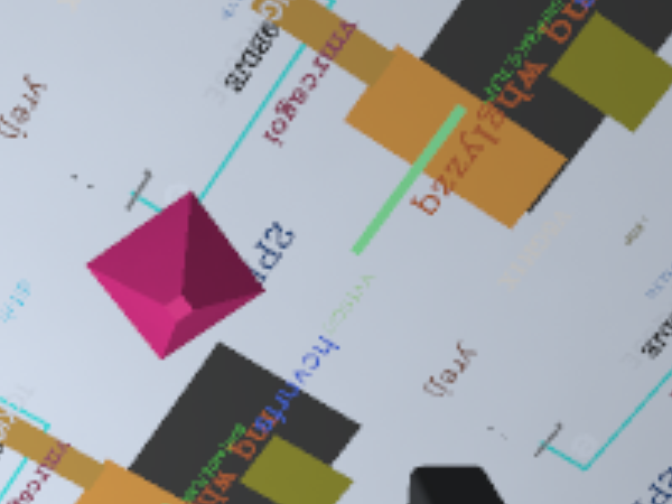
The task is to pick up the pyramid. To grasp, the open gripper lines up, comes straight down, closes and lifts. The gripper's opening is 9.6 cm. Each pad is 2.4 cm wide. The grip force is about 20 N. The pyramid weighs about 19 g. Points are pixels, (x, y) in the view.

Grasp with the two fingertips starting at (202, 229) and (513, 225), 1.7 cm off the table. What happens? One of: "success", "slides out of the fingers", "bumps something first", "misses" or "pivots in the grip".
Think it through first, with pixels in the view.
Way in: a finger hits the pyramid at (184, 263).
Answer: bumps something first
